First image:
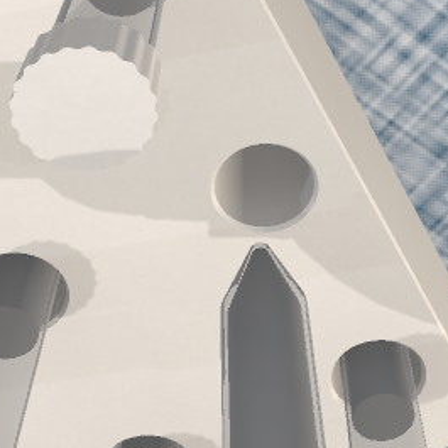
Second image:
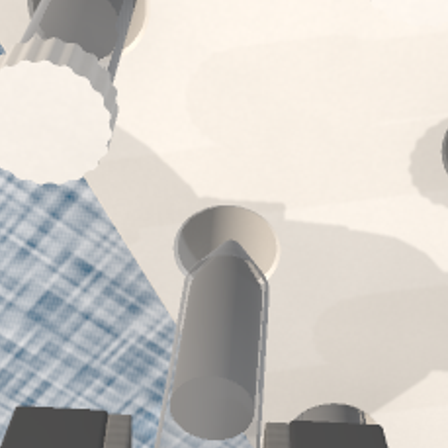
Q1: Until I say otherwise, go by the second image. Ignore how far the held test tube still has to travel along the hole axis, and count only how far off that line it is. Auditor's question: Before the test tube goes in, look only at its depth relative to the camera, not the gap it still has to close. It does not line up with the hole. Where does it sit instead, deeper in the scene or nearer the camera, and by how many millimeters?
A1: Nearer the camera, 4.7 mm
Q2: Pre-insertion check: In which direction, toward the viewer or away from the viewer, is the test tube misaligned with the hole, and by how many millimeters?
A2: Toward the viewer, 4.7 mm
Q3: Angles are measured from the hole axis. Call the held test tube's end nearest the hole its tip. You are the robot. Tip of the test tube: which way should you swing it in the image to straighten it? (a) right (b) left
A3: b
